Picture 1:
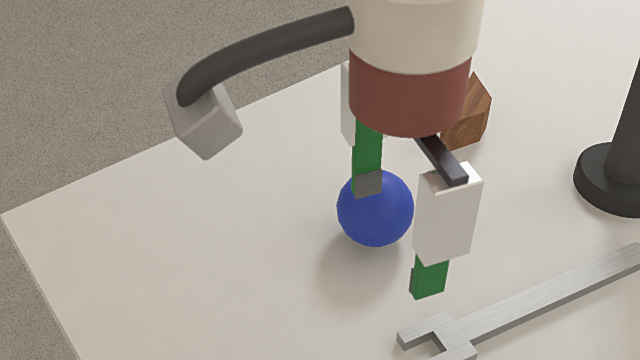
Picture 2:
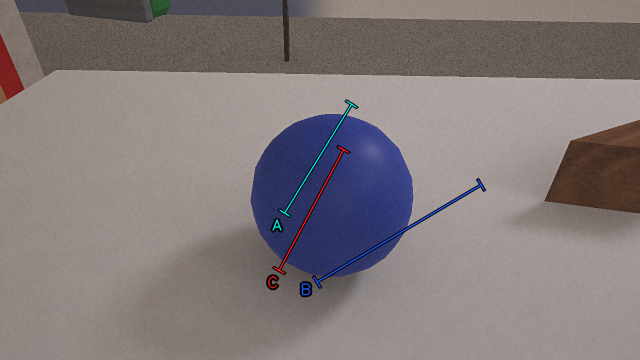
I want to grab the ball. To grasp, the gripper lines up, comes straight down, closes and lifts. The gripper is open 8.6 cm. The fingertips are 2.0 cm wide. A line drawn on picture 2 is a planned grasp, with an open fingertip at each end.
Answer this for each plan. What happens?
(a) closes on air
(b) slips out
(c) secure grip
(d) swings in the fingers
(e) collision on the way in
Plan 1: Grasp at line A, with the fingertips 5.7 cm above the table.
b
